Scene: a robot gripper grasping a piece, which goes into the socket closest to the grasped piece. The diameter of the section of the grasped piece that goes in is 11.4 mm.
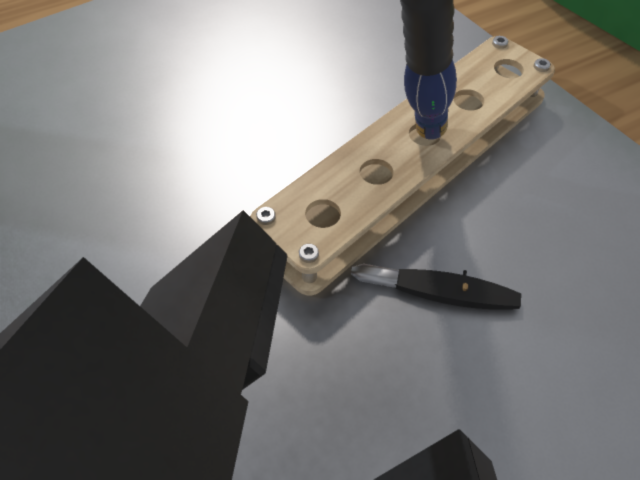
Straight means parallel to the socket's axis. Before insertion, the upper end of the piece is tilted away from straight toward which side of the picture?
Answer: Left
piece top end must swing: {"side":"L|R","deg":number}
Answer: {"side":"R","deg":7.1}
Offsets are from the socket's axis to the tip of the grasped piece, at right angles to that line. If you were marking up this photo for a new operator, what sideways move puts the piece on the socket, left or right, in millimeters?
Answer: Left, 1.8 mm
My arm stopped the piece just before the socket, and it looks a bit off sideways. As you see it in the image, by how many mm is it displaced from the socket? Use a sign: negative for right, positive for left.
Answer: -1.8 mm
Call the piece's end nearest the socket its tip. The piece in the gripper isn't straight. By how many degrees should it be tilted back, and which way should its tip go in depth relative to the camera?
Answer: 17.8°, tip toward the camera
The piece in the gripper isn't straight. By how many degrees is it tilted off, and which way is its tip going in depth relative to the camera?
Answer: 17.8°, tip away from the camera
